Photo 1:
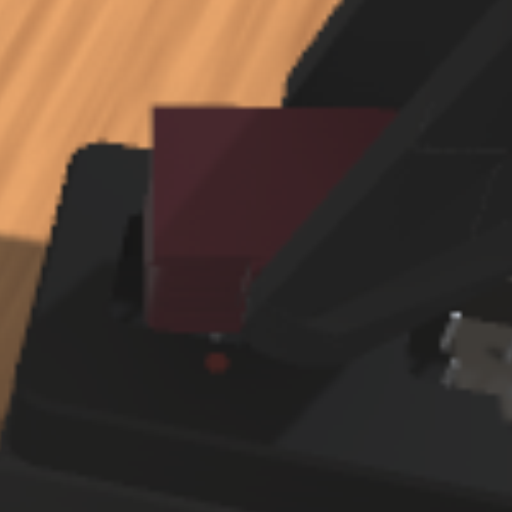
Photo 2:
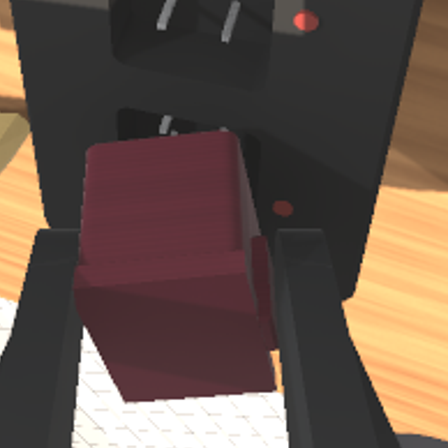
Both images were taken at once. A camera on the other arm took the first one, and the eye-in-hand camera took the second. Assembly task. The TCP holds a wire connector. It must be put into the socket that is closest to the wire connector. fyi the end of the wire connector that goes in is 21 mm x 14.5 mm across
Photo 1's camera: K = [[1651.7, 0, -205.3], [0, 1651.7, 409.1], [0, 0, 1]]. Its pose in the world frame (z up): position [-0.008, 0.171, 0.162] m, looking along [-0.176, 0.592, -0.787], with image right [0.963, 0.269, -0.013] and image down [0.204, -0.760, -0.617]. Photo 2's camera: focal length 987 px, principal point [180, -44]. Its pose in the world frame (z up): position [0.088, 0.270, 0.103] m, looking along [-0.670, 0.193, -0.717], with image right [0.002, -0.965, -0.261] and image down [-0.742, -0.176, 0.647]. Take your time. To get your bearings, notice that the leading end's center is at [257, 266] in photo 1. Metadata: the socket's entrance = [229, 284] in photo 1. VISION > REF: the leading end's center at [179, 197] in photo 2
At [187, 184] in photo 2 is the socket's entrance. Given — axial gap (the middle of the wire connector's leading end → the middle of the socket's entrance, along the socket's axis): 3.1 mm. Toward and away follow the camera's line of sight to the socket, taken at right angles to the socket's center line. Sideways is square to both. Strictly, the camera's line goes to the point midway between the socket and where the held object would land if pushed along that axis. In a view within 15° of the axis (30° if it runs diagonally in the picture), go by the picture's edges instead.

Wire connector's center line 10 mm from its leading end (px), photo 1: [276, 212]
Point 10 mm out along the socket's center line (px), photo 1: [250, 210]
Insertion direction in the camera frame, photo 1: [0.01, 0.62, 0.79]
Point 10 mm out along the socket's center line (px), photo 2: [160, 268]
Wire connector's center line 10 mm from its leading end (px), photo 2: [179, 289]
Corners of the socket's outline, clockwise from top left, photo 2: [115, 104], [262, 136], [251, 256], [123, 225]
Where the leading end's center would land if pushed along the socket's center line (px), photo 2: [187, 172]
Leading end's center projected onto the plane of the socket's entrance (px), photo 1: [251, 288]
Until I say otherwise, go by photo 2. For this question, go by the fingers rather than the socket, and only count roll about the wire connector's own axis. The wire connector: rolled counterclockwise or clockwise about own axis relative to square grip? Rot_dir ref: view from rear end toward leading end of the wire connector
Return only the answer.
Counterclockwise
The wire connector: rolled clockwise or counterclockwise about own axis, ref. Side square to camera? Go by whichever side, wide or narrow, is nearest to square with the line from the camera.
Counterclockwise
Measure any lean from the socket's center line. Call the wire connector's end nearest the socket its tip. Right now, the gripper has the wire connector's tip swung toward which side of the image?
Left
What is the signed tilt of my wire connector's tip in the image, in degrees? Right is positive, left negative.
-15°
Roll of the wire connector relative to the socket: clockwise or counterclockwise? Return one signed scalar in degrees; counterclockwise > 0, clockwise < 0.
10
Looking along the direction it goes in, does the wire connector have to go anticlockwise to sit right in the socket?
No
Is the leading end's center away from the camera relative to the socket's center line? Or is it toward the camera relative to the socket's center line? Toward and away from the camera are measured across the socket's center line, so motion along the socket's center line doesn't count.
Toward
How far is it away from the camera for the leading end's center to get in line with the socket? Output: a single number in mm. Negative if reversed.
2.1
